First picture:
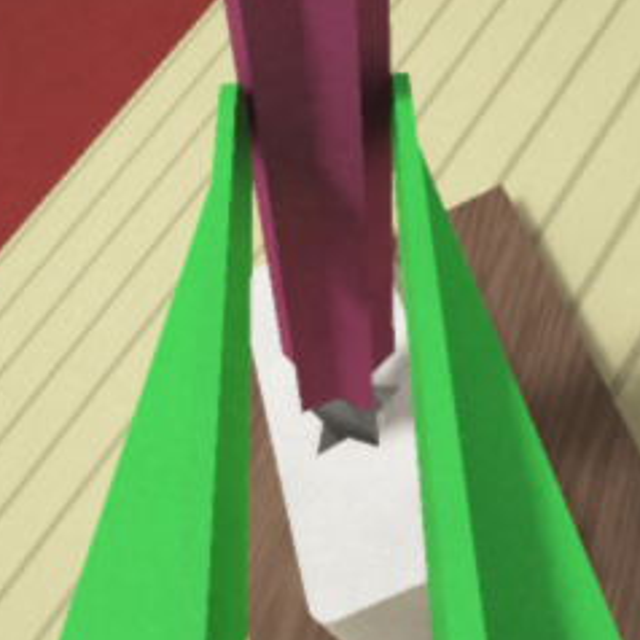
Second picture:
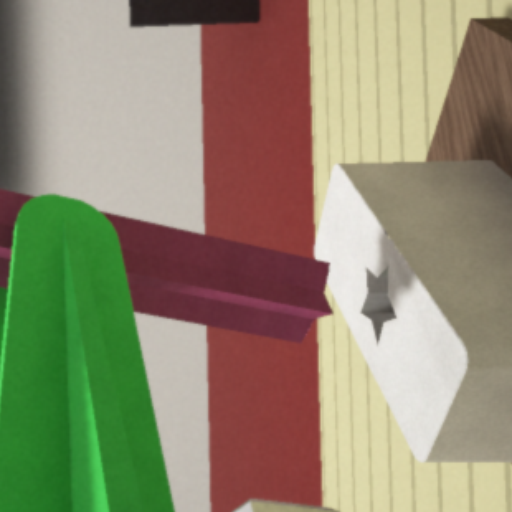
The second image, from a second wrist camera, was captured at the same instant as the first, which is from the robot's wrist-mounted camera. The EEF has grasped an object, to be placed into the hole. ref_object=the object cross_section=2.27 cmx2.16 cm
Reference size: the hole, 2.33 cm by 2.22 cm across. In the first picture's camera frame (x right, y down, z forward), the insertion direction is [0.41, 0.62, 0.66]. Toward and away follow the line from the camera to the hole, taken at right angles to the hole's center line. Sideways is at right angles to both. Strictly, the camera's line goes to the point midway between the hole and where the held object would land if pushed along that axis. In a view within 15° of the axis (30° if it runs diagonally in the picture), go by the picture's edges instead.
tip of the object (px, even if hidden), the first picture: (338, 372)
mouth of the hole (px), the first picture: (350, 409)
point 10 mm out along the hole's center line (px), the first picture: (331, 387)
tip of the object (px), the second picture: (311, 299)
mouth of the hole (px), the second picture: (377, 301)
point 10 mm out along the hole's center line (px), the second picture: (340, 302)
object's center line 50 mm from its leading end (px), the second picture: (139, 264)
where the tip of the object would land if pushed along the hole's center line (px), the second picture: (388, 299)
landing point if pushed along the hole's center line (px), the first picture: (376, 419)

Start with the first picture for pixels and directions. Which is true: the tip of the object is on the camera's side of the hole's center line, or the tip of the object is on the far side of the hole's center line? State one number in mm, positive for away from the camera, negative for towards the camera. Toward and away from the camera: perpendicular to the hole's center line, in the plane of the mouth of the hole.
-6

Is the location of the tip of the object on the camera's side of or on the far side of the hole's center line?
camera's side

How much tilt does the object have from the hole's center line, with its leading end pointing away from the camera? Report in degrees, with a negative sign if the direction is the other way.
14

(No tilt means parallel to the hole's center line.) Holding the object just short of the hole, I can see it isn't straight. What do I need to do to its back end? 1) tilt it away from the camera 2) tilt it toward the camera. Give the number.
1

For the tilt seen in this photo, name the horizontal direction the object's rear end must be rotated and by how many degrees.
Left, 16°

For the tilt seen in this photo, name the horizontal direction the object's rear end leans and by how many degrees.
Right, 16°

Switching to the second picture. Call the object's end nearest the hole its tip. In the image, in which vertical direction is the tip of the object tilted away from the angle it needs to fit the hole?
Down

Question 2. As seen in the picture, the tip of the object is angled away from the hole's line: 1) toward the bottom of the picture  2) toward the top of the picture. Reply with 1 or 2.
1
